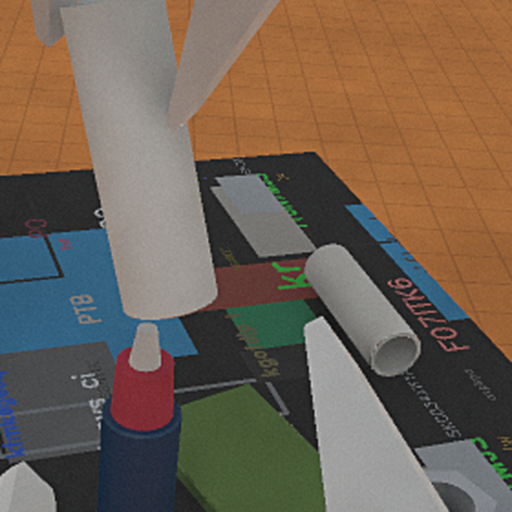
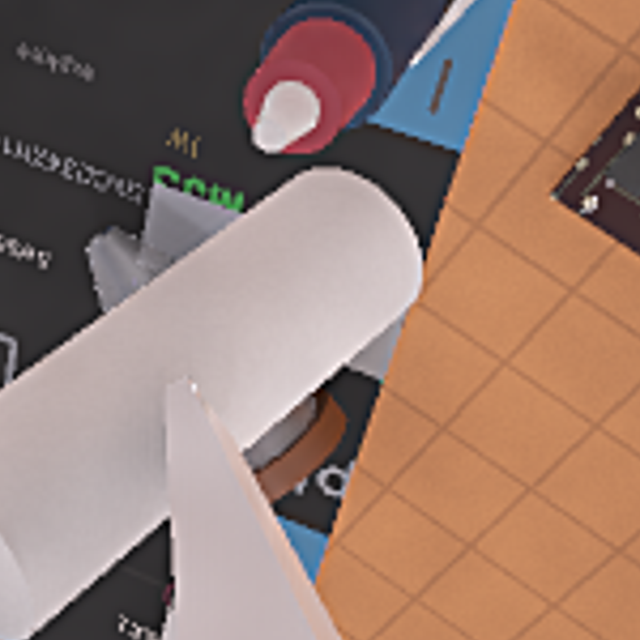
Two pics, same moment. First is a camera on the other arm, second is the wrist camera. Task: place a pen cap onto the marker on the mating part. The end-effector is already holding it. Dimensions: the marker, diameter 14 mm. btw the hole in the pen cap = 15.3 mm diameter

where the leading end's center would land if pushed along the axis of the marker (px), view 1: (165, 369)
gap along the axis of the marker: 16 mm
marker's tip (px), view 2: (269, 136)
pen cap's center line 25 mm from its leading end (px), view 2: (201, 360)
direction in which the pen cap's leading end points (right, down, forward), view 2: [0.69, -0.48, 0.54]
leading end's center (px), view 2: (349, 244)
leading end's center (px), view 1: (170, 301)
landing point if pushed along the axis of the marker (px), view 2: (387, 181)
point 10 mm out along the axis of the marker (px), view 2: (241, 170)
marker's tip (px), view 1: (147, 327)

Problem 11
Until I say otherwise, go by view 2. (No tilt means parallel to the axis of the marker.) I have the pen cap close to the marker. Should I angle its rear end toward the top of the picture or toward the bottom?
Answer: Top
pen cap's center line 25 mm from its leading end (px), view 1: (146, 176)

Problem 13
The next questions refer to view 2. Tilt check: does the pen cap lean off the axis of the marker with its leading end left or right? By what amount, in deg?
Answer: 18° right

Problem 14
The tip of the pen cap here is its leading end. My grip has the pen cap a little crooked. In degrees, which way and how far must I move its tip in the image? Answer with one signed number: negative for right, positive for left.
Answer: 18°
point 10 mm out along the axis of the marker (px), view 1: (150, 288)

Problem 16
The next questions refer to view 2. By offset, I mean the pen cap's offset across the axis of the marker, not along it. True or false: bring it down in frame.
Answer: False

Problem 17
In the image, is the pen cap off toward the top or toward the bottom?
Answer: Bottom

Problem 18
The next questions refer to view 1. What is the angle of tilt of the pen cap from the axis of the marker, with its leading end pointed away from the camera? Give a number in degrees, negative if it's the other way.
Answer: -13
